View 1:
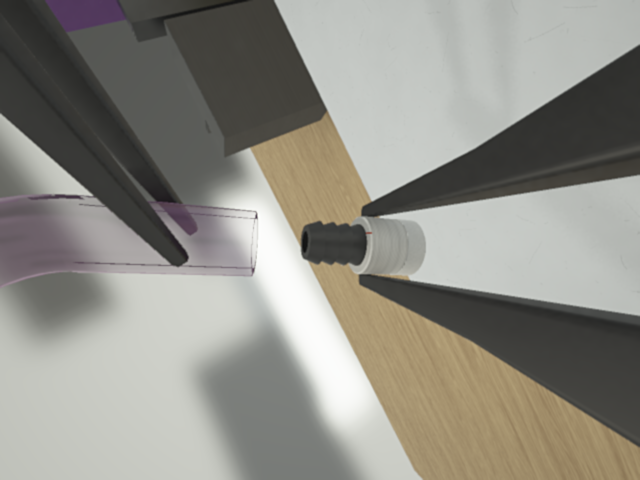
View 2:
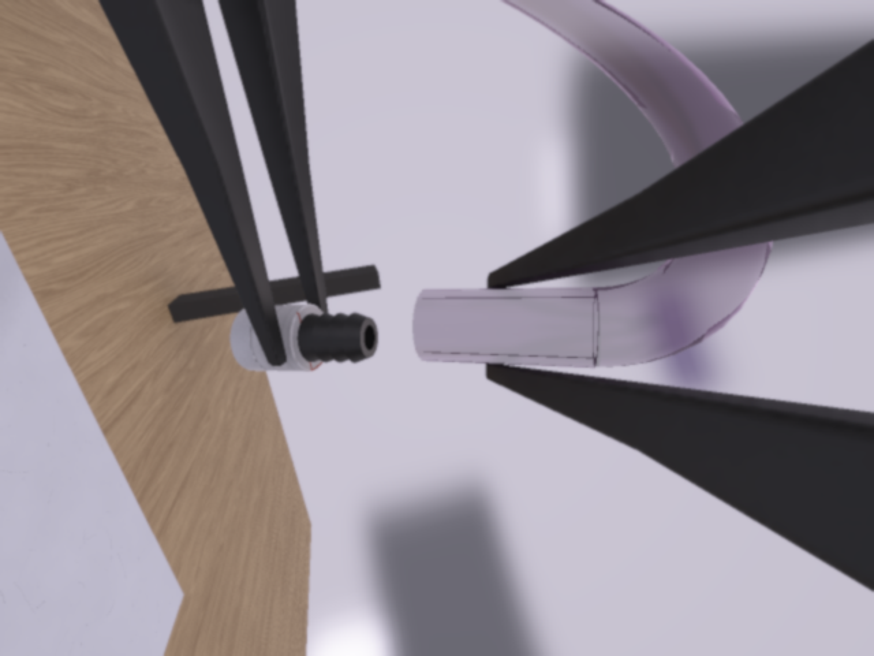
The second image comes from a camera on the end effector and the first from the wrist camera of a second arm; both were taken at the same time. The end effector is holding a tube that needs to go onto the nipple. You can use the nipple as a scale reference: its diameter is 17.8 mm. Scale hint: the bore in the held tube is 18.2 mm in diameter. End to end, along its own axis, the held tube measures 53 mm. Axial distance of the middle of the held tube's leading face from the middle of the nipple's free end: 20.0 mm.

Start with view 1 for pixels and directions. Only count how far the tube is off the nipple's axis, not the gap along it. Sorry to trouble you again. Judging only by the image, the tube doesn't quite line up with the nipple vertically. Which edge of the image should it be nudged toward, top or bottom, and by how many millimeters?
Top, 1.5 mm
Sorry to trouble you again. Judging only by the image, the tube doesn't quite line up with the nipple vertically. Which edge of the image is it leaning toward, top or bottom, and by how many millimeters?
Bottom, 1.5 mm
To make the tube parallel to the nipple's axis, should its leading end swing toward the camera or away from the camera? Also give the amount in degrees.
away, 1°
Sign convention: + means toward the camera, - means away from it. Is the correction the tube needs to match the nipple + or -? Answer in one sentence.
The correction is -.
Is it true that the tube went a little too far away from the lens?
No
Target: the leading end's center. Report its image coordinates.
(254, 243)
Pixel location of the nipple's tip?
(305, 242)
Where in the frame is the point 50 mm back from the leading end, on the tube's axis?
(90, 234)
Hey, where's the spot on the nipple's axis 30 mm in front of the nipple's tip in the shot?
(225, 237)
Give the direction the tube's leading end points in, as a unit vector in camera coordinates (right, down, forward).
[0.95, 0.06, 0.30]
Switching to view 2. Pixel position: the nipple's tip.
(369, 337)
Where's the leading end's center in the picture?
(424, 325)
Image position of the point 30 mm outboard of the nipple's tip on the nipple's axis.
(454, 337)
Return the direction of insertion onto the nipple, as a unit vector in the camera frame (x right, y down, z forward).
[-0.96, 0.01, 0.29]
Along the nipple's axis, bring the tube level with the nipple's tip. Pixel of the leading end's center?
(369, 325)
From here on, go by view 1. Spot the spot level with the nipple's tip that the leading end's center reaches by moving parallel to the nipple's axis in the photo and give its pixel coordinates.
(307, 246)
